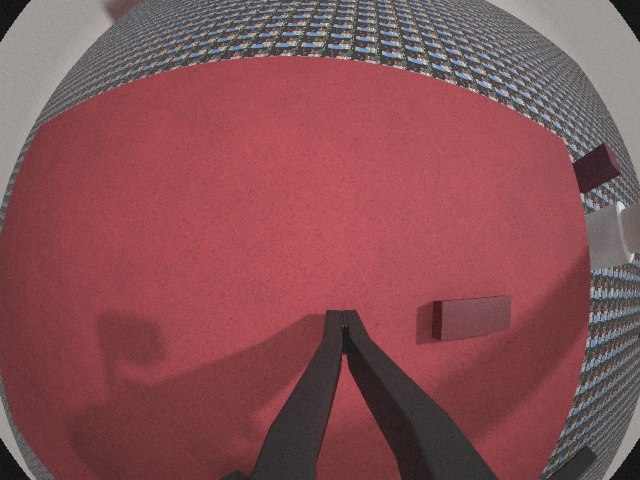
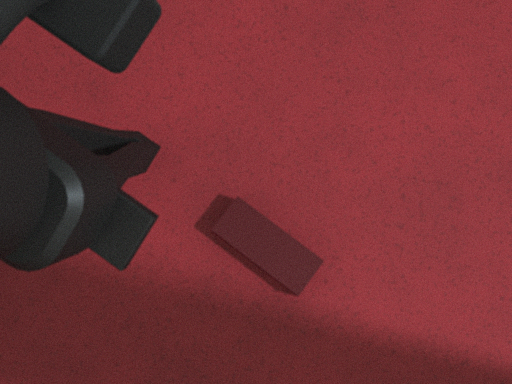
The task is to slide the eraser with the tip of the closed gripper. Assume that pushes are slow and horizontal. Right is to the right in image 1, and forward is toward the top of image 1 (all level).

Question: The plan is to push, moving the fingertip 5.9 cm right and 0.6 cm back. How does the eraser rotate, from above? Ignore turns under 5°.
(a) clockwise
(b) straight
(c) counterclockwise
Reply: b

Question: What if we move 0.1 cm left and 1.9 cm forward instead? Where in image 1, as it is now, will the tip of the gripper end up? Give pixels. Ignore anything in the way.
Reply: (339, 287)

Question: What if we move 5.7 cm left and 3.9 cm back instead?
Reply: (237, 385)
